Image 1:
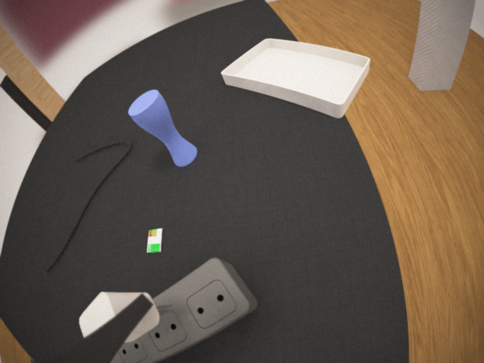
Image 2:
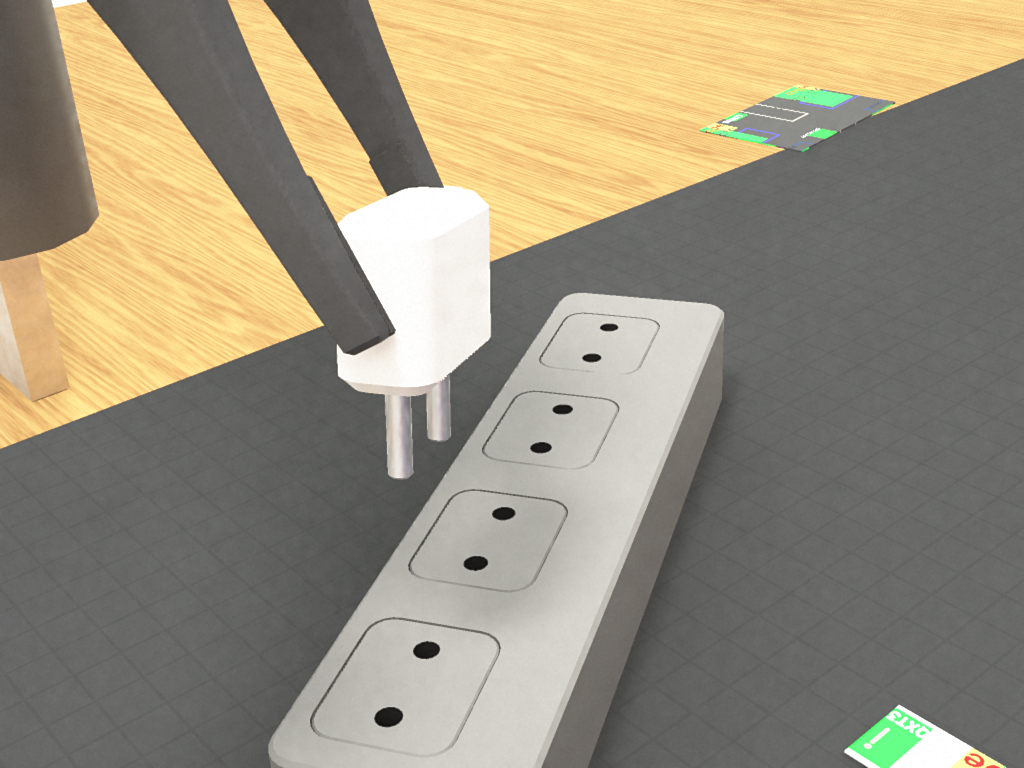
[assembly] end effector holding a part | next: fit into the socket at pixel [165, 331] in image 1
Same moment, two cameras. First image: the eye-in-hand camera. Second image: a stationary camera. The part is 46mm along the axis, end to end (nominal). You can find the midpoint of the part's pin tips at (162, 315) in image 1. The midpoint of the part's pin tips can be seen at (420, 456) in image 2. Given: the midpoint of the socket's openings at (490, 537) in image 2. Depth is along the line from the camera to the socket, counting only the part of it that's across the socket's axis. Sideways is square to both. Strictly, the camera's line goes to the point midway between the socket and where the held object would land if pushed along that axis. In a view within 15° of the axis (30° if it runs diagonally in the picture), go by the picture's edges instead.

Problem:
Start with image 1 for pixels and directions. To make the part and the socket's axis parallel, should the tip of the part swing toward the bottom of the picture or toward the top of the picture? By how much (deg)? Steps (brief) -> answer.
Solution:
Tip at (162, 315)
30 mm back along its center line: (120, 320)
If it were straight, that would be at (125, 315)
The difference has a component of 4.1 px toward the bottom of the picture
At about 2.0 px/mm, that's 4.1 / 2.0 = 2.0 mm
Its rear end leans asin(2.0 / 30) = 4° that way, so its tip points toward the top of the picture
Final answer: 4° down
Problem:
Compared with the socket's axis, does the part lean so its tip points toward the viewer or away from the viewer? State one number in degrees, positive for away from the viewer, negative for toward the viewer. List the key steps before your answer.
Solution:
Tip at (162, 315)
30 mm back along its center line: (120, 320)
If it were straight, that would be at (125, 315)
The difference has a component of 6.9 px away from the viewer
At about 1.35 px/mm, that's 6.9 / 1.35 = 5.1 mm
Its rear end leans asin(5.1 / 30) = 10° that way, so its tip points toward the viewer
Final answer: -10
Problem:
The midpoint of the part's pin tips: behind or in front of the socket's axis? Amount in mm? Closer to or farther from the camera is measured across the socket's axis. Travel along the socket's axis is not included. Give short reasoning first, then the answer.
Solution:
Image 1: tip at (162, 315), socket at (165, 331)
Image 2: tip at (420, 456), socket at (490, 537)
Let g be the gap along the axis, d the offset away from image 1's camera, and s the offset downward in image 1
s ≈ -11.7 mm
In image 1 it looks -0.8 mm out along the axis: 0.6 g + 0.8 d + 0.04 s = -0.8
In image 2 it looks -11.4 mm across the axis (right is positive): 0.64 d - 0.77 s = -11.4
Solving: g = 42.0 mm, d = -31.9 mm
Final answer: 31.9 mm in front
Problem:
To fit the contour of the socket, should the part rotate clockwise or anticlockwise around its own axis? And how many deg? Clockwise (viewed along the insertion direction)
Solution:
1° clockwise
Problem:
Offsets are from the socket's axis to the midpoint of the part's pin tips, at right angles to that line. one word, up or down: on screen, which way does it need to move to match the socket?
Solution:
down
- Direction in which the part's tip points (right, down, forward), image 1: [0.41, 0.36, 0.84]
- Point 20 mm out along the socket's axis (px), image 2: (484, 459)
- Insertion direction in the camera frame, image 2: [0.05, 0.88, 0.48]
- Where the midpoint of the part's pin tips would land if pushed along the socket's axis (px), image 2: (439, 637)
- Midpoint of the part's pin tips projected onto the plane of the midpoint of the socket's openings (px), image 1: (195, 312)
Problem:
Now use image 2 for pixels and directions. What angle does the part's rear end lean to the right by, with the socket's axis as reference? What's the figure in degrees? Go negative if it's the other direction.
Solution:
4
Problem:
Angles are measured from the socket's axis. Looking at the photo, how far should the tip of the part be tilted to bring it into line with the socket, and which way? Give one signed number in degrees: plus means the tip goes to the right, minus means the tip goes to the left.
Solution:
4°
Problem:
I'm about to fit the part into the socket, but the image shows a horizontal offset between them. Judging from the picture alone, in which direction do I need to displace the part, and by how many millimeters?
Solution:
Right, 12.3 mm.
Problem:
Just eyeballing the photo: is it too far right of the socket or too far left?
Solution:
It's too far left.
